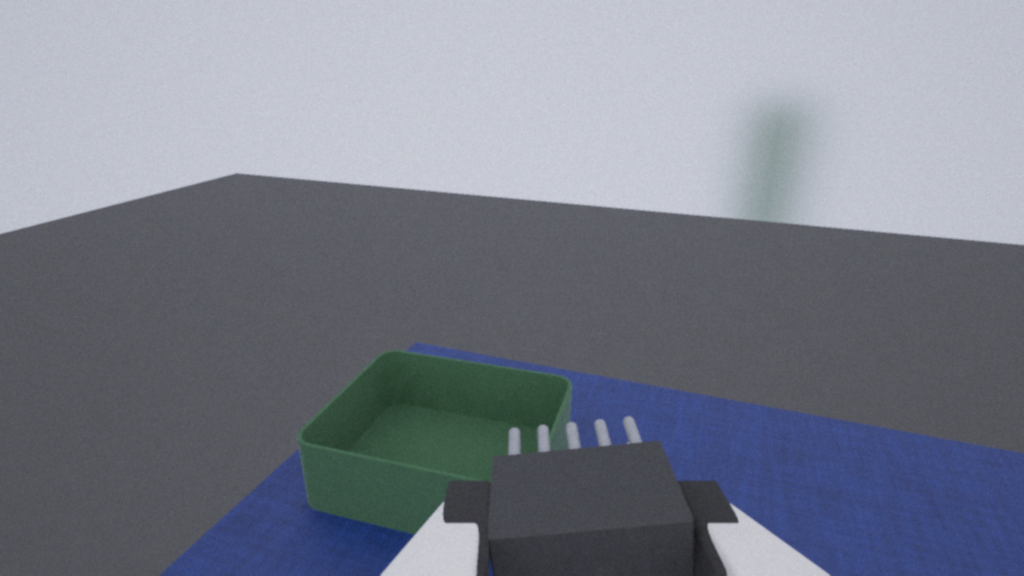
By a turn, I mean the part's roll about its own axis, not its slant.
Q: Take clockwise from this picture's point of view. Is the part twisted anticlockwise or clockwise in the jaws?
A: anticlockwise
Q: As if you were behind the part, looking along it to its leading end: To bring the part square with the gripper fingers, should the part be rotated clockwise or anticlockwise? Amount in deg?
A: clockwise, 7 degrees
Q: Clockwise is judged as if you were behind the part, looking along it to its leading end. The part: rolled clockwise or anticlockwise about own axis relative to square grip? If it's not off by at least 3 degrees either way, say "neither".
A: anticlockwise
